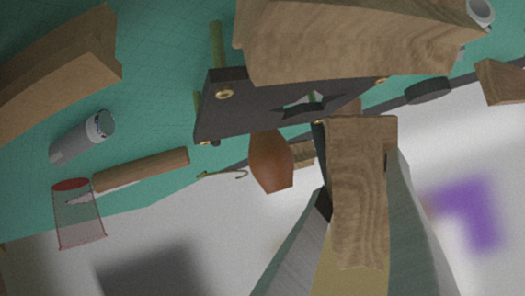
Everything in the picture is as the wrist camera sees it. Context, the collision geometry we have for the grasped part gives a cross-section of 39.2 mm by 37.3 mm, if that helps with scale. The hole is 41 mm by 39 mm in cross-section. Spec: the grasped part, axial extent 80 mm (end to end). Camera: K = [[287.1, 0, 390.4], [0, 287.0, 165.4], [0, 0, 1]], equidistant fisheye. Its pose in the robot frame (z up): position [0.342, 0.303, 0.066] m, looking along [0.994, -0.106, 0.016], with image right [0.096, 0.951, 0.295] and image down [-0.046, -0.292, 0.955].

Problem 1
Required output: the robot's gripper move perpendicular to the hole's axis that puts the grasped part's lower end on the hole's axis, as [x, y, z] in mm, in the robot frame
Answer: [-9.1, -22.7, 0.0]
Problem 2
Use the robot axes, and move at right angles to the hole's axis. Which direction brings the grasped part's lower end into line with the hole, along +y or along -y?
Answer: -y
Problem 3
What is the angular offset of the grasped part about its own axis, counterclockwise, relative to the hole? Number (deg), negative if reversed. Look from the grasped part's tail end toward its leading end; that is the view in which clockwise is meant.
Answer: -9
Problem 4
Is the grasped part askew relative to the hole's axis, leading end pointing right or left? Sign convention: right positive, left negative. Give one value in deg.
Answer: 15
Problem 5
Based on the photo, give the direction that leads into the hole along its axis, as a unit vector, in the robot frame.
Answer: [0.00, 0.00, -1.00]
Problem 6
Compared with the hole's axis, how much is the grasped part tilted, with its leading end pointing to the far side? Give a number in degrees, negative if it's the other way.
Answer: -13
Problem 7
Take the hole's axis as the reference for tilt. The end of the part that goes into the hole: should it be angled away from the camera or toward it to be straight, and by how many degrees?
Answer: Away from the camera, 13°
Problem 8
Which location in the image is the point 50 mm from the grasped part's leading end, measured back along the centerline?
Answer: (361, 209)
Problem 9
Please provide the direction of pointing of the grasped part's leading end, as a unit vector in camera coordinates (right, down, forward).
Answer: [0.00, -0.98, -0.19]
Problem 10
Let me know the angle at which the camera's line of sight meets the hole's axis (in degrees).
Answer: 75°
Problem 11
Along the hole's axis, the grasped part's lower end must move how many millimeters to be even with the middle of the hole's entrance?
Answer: 11.6 mm
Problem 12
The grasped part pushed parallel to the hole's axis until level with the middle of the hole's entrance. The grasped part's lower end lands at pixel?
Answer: (353, 93)
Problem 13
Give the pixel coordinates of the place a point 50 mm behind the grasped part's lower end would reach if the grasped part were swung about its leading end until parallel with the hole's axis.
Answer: (389, 209)
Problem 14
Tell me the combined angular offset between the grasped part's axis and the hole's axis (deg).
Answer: 20°
